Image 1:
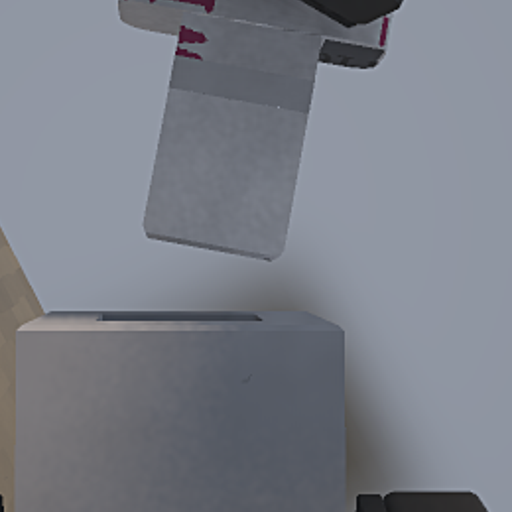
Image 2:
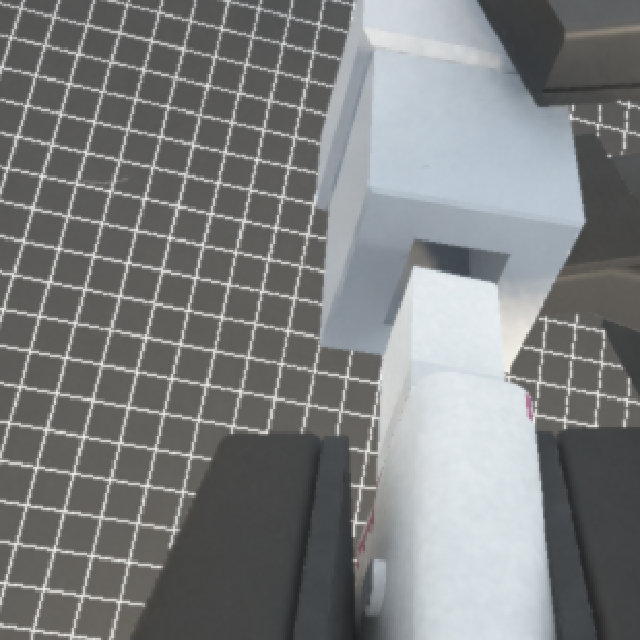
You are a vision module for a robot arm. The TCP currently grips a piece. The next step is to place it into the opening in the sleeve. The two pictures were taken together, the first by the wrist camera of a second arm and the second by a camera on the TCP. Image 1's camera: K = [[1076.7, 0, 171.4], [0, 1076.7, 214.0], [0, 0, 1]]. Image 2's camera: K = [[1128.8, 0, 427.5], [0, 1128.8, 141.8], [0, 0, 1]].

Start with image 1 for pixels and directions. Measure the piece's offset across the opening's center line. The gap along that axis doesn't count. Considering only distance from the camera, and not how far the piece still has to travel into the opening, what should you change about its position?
Move it closer to the camera
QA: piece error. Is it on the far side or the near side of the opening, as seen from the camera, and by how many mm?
Far side, 1.5 mm
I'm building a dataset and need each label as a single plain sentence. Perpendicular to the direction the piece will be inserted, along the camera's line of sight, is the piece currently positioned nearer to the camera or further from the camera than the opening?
It is positioned further from the camera.
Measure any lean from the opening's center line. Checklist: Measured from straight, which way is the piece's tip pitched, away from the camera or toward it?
The tip is pitched 3.3° toward the camera.
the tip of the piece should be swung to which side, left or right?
right
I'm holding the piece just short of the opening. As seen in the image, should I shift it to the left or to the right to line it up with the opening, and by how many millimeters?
To the left, 2.6 mm
